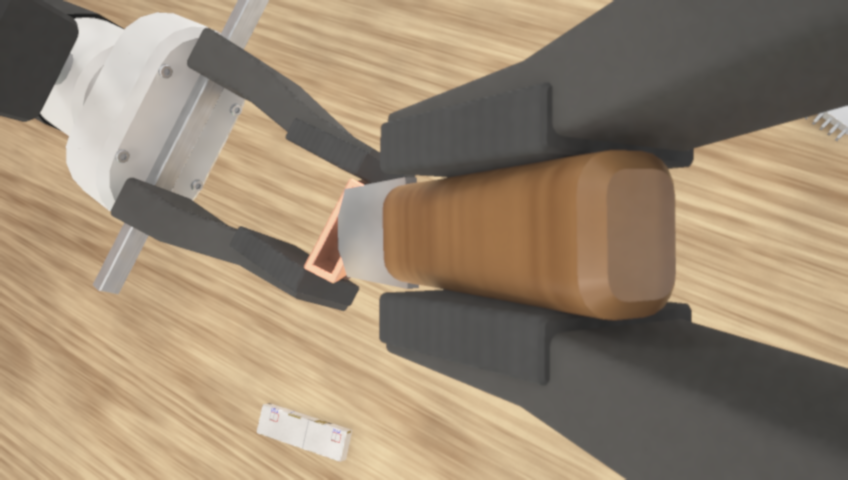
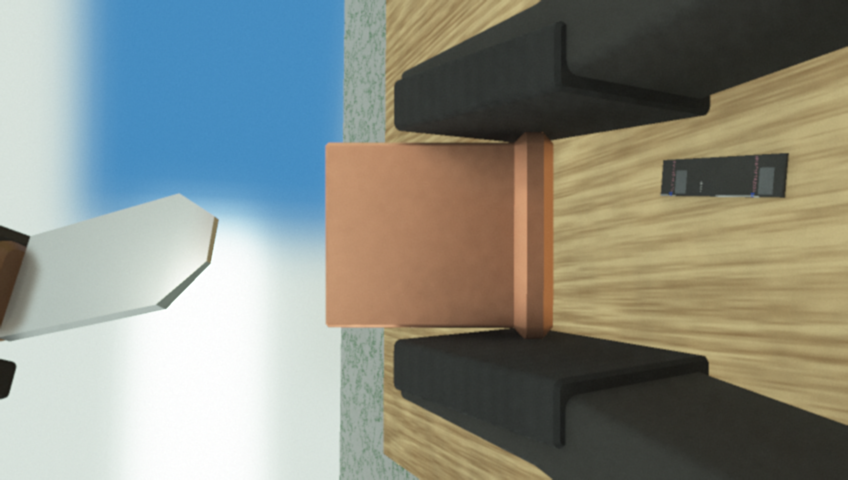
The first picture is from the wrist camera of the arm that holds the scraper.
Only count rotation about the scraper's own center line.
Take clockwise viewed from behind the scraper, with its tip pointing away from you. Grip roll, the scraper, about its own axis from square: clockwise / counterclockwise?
Counterclockwise
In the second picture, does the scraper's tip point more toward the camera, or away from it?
Toward
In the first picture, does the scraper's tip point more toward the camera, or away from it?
Away
